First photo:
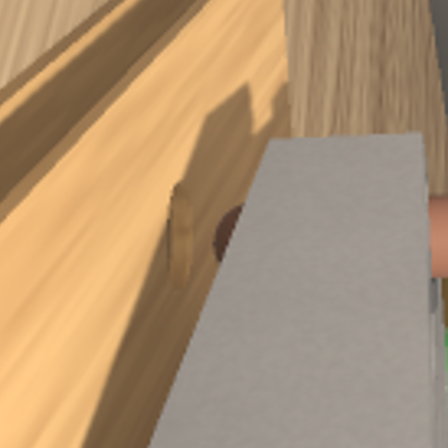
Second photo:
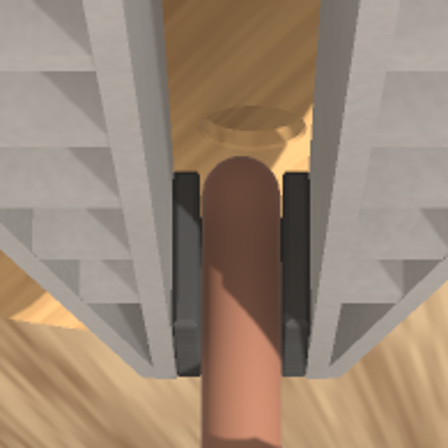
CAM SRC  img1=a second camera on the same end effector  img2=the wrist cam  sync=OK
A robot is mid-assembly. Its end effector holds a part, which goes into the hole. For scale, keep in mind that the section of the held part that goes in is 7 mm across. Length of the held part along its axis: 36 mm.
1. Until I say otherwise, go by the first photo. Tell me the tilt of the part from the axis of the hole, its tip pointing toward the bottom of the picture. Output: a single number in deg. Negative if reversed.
0
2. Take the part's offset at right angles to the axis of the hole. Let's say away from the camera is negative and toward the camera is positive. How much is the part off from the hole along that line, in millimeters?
-0.7 mm
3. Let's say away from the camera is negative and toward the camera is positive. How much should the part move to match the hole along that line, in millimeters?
+0.7 mm
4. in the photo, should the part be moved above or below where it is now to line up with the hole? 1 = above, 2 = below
1
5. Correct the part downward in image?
No
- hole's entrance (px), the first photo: (179, 236)
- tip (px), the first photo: (214, 244)
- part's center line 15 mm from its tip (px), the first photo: (380, 238)
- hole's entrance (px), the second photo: (252, 128)
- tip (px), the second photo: (241, 159)
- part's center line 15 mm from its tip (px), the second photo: (241, 317)
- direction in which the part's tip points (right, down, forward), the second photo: [0.00, -0.96, 0.28]
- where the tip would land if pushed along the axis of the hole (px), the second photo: (241, 128)
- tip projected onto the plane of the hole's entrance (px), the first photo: (181, 245)
